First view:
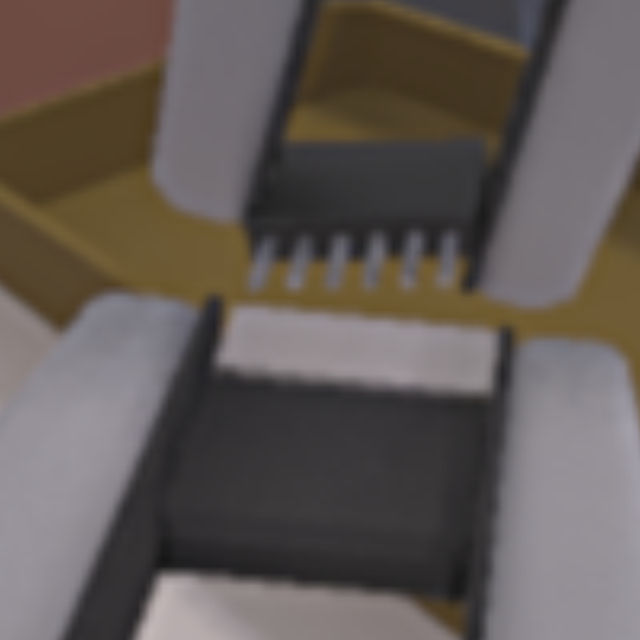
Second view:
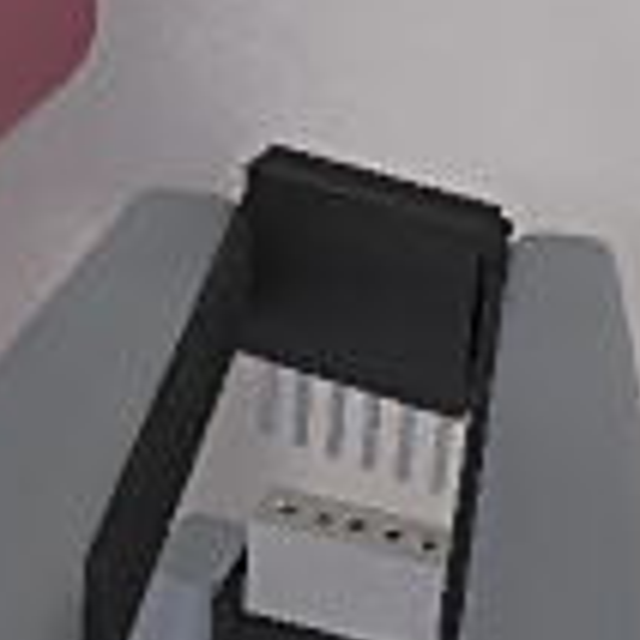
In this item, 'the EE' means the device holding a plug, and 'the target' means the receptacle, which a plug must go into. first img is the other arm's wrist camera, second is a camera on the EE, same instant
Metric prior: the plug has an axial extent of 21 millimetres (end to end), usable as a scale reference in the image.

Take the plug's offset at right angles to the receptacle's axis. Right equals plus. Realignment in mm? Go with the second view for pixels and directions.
2.1 mm
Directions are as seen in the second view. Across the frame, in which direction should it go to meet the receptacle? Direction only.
right
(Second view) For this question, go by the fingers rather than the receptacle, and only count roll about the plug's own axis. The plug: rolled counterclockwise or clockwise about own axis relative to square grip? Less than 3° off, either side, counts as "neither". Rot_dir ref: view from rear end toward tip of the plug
clockwise
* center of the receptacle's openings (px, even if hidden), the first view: [365, 347]
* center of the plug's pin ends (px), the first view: [350, 282]
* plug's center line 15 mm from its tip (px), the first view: [375, 191]
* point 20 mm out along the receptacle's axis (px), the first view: [397, 216]
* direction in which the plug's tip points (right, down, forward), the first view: [-0.01, 0.35, -0.94]
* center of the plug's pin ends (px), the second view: [350, 460]
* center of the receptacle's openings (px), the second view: [376, 529]
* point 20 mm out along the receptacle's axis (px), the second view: [400, 273]
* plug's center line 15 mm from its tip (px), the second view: [366, 263]
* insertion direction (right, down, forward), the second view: [-0.12, 0.93, 0.34]
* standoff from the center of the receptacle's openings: 6.1 mm
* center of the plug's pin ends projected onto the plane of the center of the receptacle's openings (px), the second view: [344, 535]
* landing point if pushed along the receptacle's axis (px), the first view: [338, 325]
